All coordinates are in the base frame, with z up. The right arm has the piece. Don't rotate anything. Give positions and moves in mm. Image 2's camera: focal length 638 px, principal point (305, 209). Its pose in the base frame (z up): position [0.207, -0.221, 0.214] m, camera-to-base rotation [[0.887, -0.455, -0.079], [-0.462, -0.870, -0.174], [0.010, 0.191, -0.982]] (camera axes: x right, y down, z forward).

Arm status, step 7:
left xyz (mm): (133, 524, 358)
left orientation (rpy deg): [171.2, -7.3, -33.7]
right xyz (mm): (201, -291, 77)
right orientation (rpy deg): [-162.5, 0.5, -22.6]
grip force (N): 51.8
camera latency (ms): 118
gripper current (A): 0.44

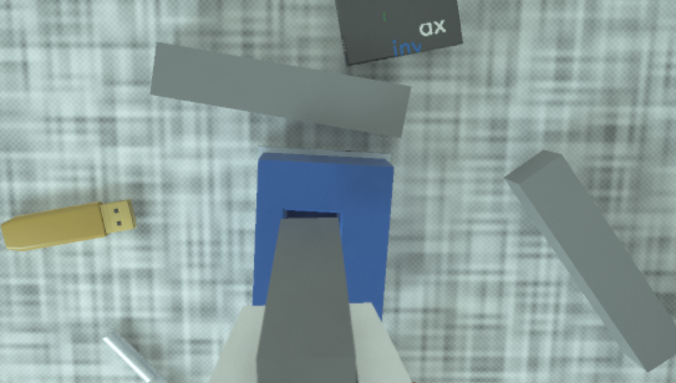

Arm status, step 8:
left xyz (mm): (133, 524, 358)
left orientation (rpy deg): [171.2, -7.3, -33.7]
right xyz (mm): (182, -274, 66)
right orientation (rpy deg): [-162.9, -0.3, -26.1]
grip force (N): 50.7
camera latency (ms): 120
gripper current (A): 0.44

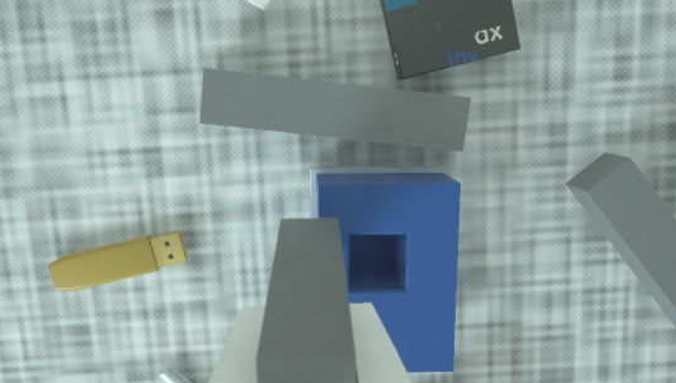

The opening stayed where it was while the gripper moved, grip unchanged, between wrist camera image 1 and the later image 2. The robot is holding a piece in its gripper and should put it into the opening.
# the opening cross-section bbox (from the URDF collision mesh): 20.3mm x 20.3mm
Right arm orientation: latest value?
[-162.9, -0.3, -26.1]
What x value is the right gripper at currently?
182 mm
